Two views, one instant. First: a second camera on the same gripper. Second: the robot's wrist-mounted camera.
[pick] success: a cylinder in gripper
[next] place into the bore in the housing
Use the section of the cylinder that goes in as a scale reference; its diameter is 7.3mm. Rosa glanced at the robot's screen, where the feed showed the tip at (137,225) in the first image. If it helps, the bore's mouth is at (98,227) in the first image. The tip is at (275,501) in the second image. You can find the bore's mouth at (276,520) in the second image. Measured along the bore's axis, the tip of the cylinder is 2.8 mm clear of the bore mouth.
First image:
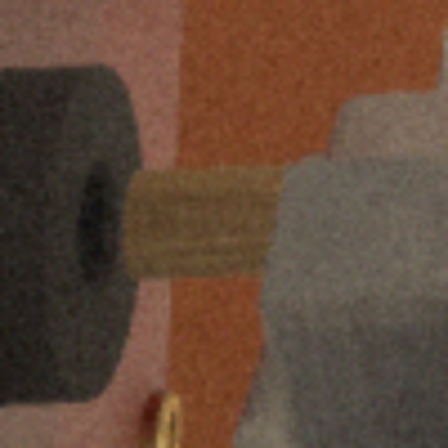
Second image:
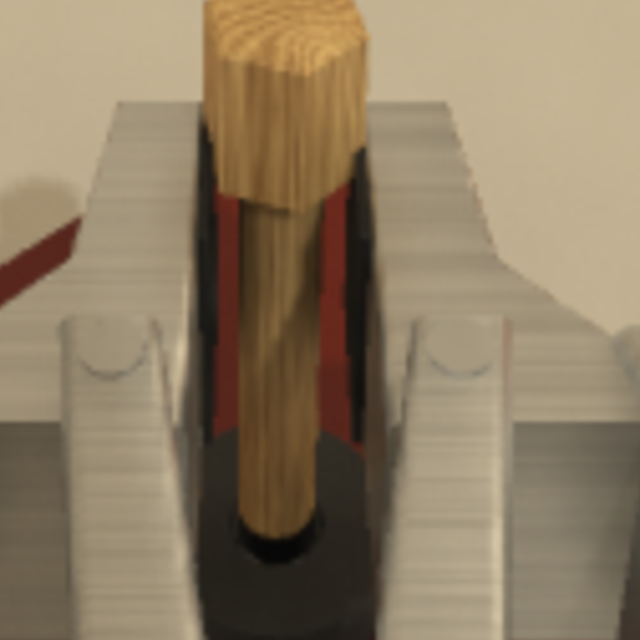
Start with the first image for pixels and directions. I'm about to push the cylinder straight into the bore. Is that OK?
Yes. It's lined up and straight, so guide it straight in.
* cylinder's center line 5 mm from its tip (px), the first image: (208,221)
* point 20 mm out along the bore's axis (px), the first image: (381,213)
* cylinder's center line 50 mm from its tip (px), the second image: (283,88)
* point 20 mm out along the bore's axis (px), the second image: (278,373)
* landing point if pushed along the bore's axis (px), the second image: (275,520)
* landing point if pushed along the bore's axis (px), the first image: (98,226)
